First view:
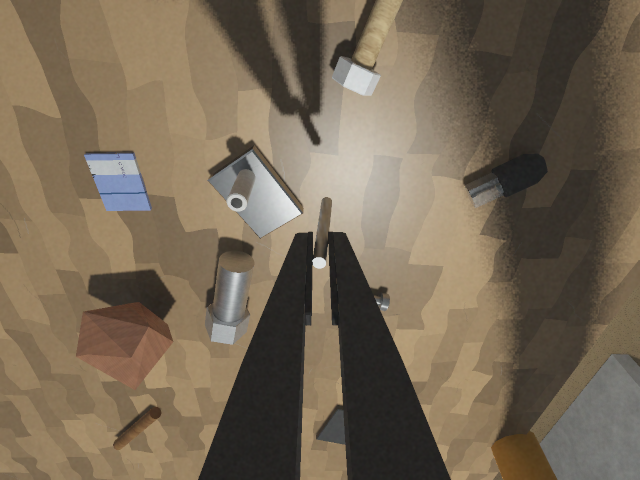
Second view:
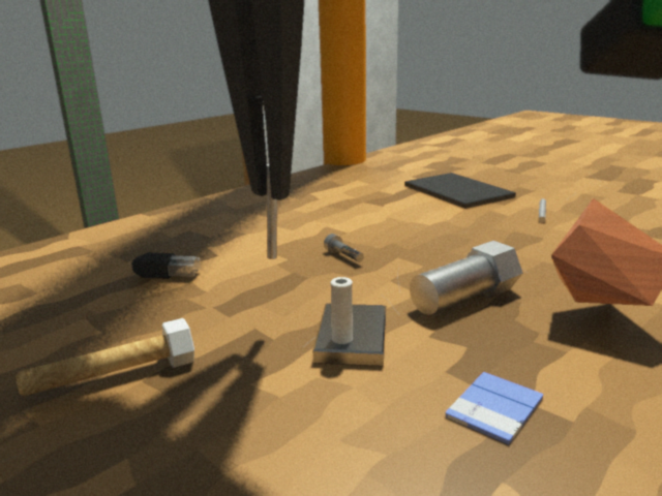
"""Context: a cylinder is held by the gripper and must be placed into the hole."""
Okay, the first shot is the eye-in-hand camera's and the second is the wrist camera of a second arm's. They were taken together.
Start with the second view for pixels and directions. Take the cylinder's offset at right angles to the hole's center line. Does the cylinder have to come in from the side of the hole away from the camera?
Yes
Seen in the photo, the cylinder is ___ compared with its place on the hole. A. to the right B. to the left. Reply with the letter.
B
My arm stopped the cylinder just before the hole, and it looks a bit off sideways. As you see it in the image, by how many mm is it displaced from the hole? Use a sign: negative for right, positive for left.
+29.4 mm
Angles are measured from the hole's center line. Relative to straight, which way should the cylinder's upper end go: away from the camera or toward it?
Its upper end should go away from the camera.
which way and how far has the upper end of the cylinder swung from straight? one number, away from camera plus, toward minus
-3°
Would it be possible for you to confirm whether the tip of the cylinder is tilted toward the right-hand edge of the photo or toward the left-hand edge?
It is tilted toward the left-hand edge.
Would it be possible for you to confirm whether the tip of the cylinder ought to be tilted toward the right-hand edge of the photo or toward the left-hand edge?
It ought to be tilted toward the right-hand edge.
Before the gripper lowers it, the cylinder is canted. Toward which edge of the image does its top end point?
Right
